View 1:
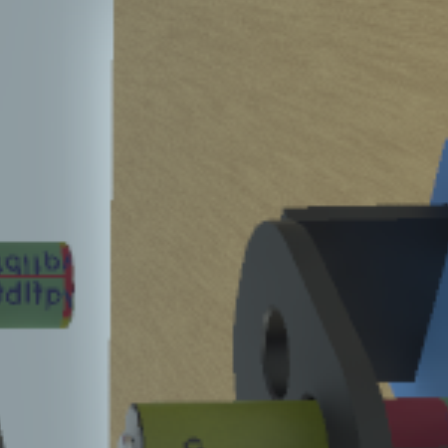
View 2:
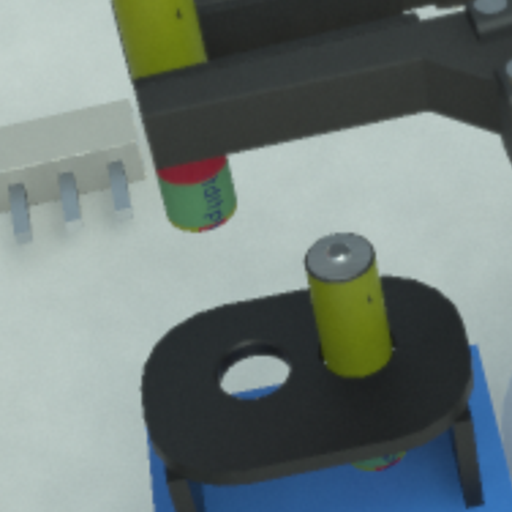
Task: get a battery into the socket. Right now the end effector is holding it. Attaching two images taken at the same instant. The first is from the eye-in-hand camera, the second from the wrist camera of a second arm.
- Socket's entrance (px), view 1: (274, 353)
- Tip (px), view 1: (67, 284)
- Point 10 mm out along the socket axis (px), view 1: (192, 355)
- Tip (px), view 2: (202, 209)
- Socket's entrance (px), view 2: (253, 368)
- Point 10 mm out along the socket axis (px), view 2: (242, 324)
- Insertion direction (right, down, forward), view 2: [0.06, 0.71, 0.70]
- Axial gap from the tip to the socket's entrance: 25.4 mm
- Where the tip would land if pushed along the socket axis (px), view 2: (231, 326)
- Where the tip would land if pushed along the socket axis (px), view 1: (281, 280)
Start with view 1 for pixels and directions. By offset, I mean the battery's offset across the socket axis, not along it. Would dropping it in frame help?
Yes
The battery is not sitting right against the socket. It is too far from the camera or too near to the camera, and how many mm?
Too near to the camera, by 4.2 mm.
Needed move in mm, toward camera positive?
-4.2 mm
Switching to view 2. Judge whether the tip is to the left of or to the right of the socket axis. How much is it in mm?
Left, 1.6 mm
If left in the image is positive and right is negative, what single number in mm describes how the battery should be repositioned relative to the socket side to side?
-1.6 mm
